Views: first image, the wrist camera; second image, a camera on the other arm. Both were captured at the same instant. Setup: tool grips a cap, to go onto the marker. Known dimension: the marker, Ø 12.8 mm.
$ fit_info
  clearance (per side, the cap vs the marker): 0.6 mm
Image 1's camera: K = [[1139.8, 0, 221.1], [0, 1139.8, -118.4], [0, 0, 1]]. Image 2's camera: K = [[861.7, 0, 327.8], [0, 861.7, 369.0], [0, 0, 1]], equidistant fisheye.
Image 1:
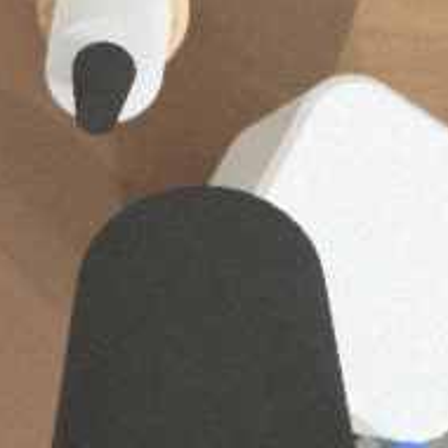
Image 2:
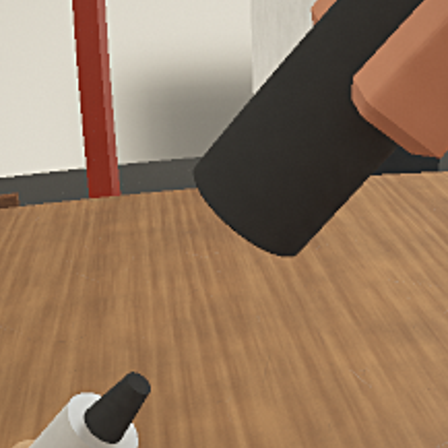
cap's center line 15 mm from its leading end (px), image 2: [321, 124]
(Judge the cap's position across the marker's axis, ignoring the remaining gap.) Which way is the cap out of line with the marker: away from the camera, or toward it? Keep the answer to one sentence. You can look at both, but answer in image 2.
It is out of line away from the camera.
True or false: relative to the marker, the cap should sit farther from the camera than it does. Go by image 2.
False
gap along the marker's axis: 25.2 mm
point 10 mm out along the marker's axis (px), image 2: [181, 333]
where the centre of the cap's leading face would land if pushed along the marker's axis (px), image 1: [198, 116]
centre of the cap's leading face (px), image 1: [201, 292]
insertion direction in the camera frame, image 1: [-0.03, -0.29, 0.96]
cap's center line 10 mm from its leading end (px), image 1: [202, 395]
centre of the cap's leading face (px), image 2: [246, 210]
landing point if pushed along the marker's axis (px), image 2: [137, 339]
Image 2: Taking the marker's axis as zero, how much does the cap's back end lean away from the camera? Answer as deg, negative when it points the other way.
0
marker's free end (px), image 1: [96, 116]
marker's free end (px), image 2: [139, 383]
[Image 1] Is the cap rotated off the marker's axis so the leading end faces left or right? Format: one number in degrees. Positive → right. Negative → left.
0
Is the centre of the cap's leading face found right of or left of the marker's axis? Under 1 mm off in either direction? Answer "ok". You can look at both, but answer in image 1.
right
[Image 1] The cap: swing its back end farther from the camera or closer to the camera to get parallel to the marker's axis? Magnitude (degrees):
0°
